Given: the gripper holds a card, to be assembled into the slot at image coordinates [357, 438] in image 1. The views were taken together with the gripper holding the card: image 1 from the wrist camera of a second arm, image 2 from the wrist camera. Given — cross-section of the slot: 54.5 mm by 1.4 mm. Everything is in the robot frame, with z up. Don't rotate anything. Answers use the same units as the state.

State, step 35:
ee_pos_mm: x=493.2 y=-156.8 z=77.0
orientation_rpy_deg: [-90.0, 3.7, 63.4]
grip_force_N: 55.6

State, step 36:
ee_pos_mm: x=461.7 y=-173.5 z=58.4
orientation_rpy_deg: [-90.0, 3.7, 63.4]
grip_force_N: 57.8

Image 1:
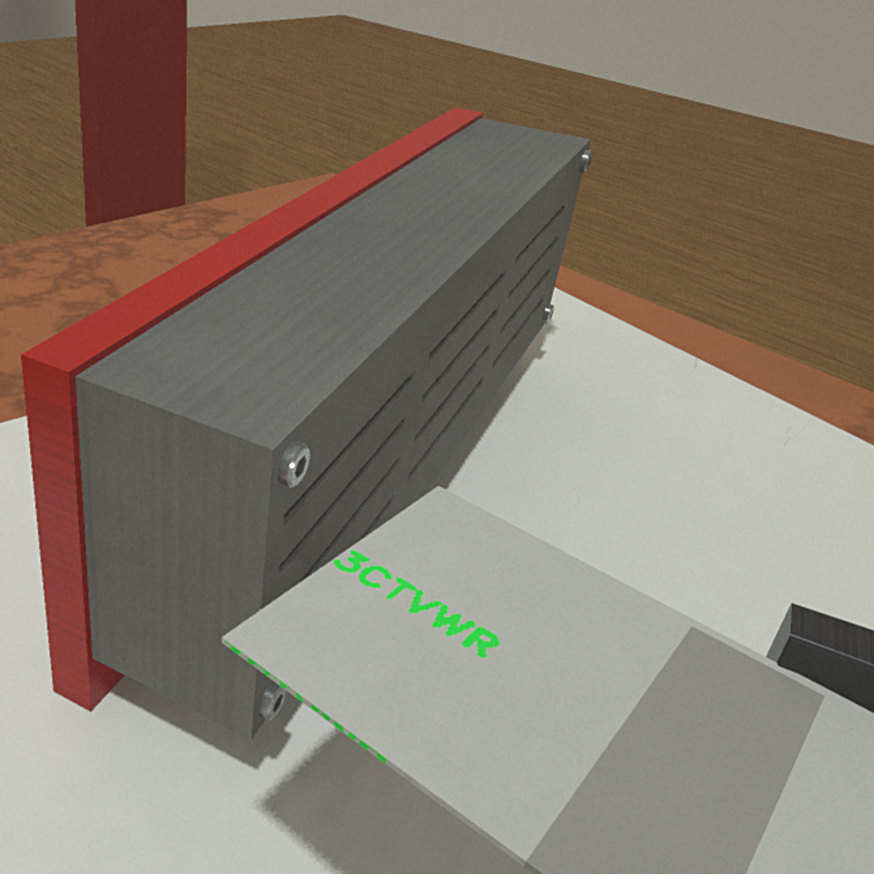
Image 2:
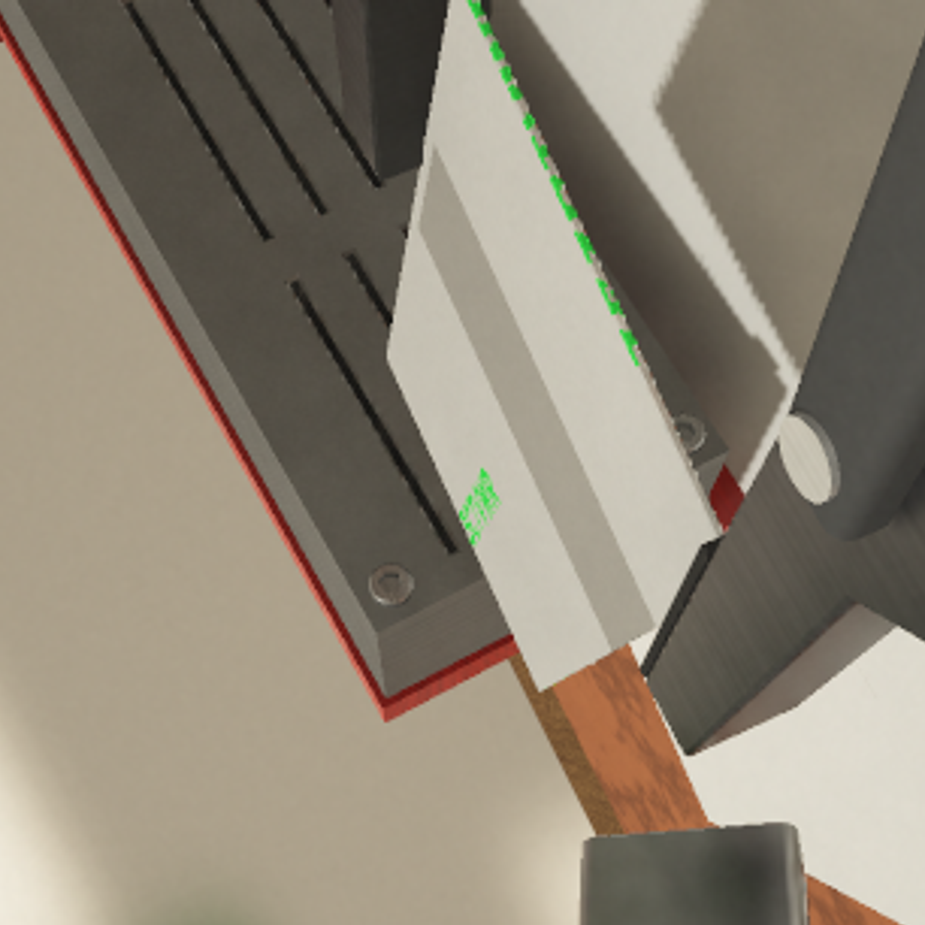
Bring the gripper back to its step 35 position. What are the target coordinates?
x=493.2 y=-156.8 z=77.0
